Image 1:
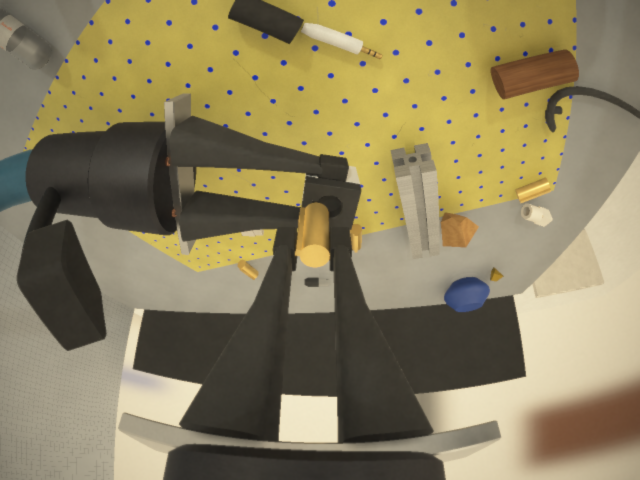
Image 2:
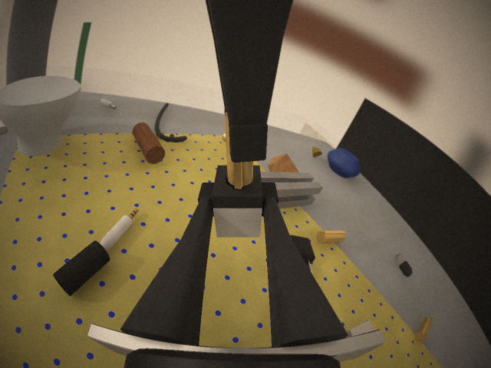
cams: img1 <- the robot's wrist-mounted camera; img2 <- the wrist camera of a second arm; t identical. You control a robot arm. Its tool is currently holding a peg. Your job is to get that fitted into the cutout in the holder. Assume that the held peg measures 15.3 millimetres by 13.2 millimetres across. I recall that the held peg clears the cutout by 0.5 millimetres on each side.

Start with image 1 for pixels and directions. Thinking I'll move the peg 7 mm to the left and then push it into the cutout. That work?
No. That move goes the wrong way. Roll the peg 6 deg anticlockwise, as seen from its back end. Shift the peg 7 mm to the right. Then push it straight in.
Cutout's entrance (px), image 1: x=329, y=207
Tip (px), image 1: x=316, y=213
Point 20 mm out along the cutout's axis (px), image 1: x=330, y=228
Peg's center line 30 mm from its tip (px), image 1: x=315, y=248
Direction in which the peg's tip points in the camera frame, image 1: [0.01, -0.61, 0.79]
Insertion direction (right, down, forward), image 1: [0.01, -0.61, 0.79]
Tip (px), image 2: x=240, y=178
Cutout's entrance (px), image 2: x=237, y=178
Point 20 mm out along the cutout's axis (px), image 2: x=237, y=146
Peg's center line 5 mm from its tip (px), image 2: x=240, y=170
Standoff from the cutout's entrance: 5 mm
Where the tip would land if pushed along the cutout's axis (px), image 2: x=240, y=186
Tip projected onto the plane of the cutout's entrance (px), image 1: x=316, y=208
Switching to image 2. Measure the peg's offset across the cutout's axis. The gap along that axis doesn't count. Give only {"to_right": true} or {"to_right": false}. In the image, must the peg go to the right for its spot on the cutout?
{"to_right": false}
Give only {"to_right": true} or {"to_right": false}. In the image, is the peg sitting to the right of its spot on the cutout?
{"to_right": true}
